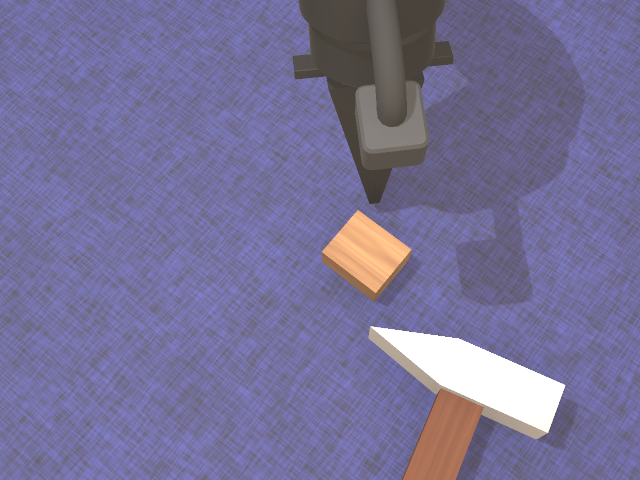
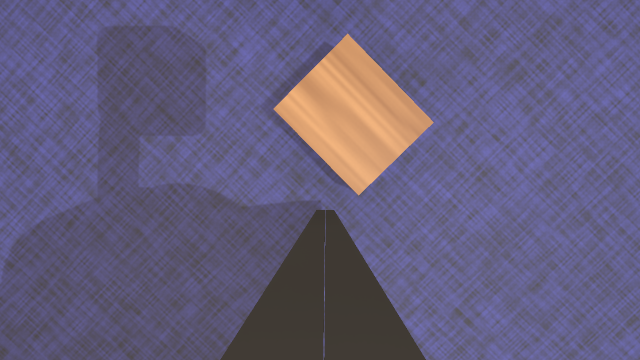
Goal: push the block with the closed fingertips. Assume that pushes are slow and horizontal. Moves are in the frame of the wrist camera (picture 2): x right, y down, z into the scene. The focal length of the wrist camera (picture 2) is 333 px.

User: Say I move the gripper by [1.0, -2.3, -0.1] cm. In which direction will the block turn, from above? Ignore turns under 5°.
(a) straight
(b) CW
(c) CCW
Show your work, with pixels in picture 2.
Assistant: The push goes from [325, 220] to [352, 160].
In picture 2, it goes mostly up.
The center of mass is at [351, 119].
The push's line passes right of the center of mass.
Pushing up, right of the center of mass, turns it counterclockwise.
Answer: c

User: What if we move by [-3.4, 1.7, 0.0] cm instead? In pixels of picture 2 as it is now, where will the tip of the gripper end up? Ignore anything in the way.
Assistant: [236, 263]

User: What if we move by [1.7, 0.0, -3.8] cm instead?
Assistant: [389, 238]
